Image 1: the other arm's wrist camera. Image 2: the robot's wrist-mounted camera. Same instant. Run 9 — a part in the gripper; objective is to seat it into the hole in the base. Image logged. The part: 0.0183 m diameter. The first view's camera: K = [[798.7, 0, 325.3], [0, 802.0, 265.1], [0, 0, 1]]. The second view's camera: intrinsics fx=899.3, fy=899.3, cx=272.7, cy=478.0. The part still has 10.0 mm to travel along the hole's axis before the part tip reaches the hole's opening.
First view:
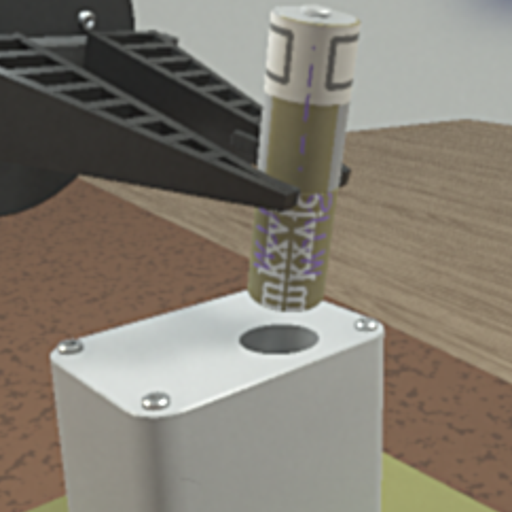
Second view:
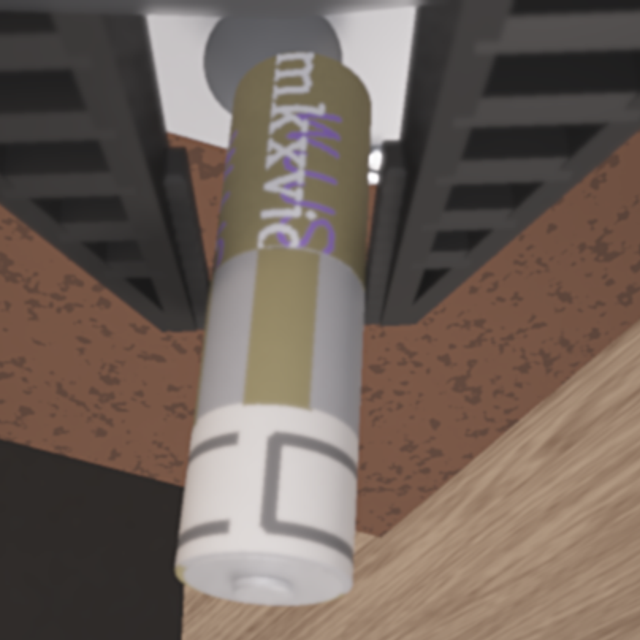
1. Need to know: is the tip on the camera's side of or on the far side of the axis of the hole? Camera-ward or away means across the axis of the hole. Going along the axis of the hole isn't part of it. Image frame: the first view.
Far side
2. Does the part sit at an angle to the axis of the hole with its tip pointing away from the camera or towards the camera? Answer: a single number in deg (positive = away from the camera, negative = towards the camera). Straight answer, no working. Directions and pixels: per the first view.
10
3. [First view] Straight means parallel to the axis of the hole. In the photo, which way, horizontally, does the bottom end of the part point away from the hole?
Left
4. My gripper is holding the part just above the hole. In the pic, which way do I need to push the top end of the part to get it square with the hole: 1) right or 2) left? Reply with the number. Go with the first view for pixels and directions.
2
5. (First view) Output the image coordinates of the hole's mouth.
[279, 338]
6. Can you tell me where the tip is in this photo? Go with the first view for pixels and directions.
[285, 294]
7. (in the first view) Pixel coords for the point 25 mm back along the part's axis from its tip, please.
[296, 197]
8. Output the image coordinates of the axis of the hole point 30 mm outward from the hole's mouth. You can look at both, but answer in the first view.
[275, 216]
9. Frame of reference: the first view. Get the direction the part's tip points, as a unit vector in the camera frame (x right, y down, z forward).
[-0.12, 0.88, 0.45]
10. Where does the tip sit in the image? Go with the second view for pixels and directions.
[302, 107]
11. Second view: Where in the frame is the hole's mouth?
[273, 65]
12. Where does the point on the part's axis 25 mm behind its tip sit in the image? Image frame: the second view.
[289, 264]
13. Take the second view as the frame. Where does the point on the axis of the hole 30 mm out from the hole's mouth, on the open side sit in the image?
[275, 209]
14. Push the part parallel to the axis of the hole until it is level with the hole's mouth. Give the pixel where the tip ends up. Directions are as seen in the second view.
[300, 64]
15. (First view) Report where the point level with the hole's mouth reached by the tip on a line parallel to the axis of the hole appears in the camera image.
[286, 333]
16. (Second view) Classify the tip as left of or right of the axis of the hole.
Right
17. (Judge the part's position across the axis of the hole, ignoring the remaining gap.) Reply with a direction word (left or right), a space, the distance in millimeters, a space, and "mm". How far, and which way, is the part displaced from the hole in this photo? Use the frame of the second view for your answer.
right 3.8 mm
